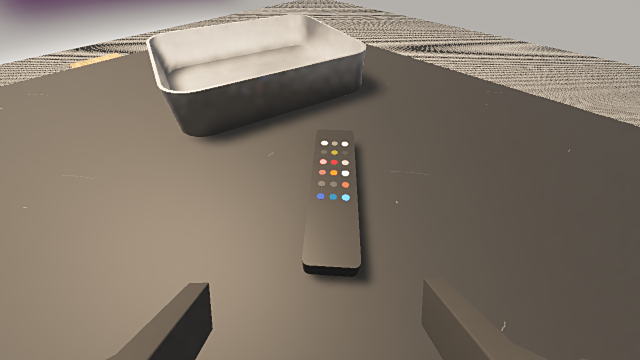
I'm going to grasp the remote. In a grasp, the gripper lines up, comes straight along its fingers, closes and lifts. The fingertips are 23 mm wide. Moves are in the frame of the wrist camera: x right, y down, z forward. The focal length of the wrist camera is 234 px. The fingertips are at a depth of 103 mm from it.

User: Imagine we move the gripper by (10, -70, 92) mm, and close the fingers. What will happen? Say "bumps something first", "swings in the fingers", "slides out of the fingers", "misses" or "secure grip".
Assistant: misses
